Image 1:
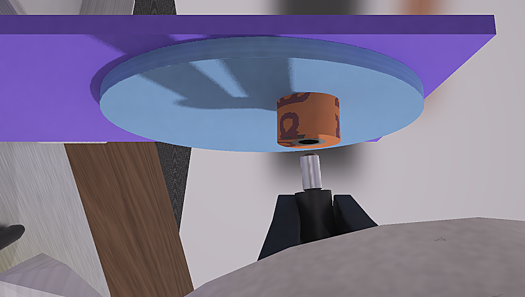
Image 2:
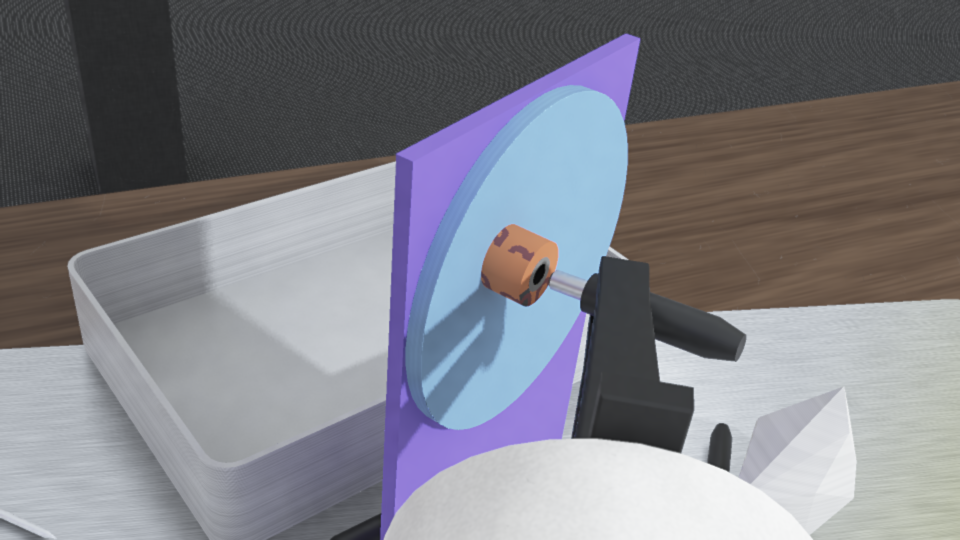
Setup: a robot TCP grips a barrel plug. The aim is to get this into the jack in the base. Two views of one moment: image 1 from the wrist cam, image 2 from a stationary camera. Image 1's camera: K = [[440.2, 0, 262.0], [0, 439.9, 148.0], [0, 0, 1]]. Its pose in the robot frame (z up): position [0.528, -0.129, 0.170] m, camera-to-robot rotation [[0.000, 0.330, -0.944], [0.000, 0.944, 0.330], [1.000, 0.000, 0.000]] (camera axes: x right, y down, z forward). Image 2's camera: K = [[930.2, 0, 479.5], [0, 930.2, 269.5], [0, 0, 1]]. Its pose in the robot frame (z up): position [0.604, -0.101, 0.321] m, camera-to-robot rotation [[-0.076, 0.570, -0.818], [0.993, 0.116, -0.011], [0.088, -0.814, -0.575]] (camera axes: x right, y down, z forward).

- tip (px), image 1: (309, 154)
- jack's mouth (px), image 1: (308, 141)
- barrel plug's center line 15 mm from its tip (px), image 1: (314, 205)
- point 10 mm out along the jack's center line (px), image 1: (309, 175)
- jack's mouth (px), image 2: (539, 274)
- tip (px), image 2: (552, 278)
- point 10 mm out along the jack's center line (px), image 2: (572, 290)
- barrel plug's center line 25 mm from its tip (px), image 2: (640, 311)
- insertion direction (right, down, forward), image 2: [-0.81, -0.40, 0.44]
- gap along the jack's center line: 3.6 mm
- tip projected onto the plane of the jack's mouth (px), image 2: (540, 273)
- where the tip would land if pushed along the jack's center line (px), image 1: (308, 142)
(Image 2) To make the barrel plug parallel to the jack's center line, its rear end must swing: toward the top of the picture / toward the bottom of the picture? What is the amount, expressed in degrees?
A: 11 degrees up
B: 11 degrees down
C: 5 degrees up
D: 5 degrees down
D
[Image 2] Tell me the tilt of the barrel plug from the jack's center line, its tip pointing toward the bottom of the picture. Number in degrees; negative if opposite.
5
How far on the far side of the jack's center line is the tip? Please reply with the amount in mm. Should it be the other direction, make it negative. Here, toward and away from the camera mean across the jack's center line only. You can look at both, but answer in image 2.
0.4
